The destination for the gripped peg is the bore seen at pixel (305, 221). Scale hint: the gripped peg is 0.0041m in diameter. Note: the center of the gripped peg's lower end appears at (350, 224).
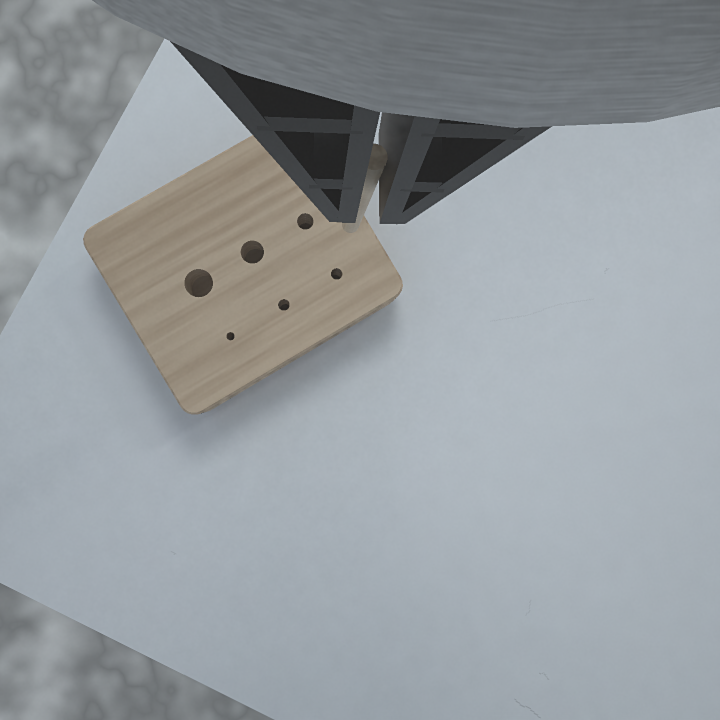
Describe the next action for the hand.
Tilt the gripped peg's upper end 2° up in the image, pivoting on its lower end. Move the gripped peg 11.1 mm left and 13.2 mm up in the image. Then slide it straight in.
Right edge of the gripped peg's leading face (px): (359, 224)
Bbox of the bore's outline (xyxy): [297, 213, 313, 229]
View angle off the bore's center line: 12°
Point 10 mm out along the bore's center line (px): (304, 214)
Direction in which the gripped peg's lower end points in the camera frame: [-0.08, -0.01, 1.00]
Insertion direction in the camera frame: [-0.06, 0.03, 1.00]

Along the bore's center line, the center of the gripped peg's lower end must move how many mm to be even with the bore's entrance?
Can't tell exactly when looking along the axis: roughly 45 to 70 mm. A side view would help.
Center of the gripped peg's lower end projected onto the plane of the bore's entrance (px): (340, 264)
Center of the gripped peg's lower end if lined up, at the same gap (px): (302, 166)
